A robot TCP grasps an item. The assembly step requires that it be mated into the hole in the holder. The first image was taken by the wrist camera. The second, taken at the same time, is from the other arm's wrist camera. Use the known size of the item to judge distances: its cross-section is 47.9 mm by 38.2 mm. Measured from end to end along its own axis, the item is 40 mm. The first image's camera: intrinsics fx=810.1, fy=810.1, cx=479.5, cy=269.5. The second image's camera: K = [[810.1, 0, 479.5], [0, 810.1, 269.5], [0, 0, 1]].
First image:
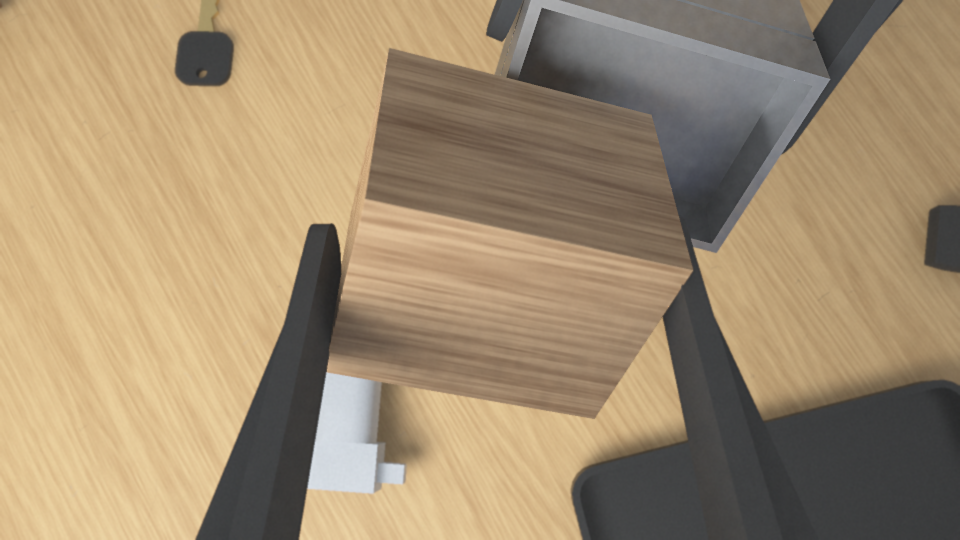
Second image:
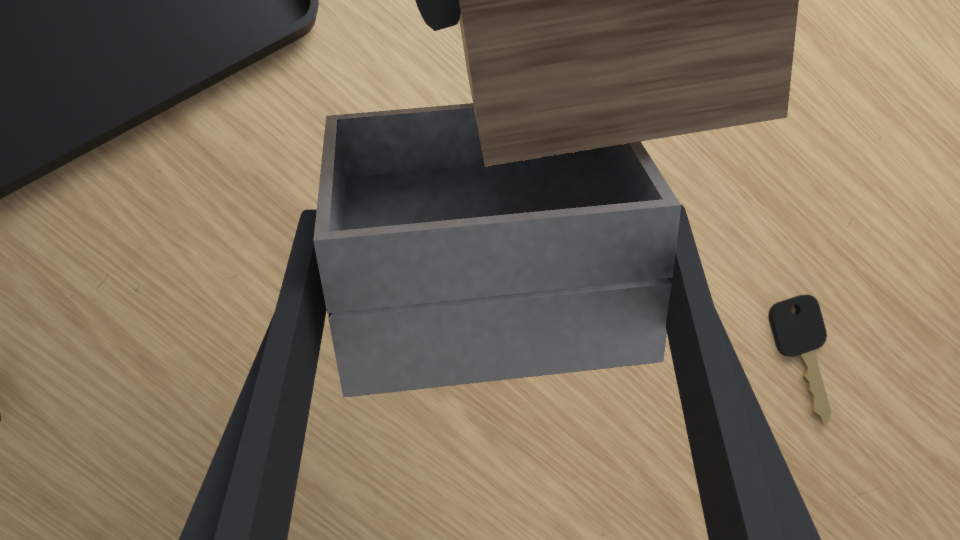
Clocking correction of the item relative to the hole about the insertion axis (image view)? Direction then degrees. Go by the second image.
CCW 2 deg
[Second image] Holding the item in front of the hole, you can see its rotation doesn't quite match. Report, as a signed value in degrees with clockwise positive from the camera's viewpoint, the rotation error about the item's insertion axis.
+2 degrees
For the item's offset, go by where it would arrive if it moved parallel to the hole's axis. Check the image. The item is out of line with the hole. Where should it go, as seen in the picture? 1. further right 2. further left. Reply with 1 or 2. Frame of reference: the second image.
2
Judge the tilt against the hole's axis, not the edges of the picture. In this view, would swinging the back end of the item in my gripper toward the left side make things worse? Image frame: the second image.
Yes
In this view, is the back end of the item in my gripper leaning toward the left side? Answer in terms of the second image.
Yes
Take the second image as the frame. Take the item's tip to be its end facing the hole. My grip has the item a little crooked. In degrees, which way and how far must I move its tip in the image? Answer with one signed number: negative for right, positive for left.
5°
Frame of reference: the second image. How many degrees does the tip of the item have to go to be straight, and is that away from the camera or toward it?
3°, toward the camera
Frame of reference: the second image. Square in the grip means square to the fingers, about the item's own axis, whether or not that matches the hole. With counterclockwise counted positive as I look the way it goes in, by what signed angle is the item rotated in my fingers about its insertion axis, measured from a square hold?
-18°
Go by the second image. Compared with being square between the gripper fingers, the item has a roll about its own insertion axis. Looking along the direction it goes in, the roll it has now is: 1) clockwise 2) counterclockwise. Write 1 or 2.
1
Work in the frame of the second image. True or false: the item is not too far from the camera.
False
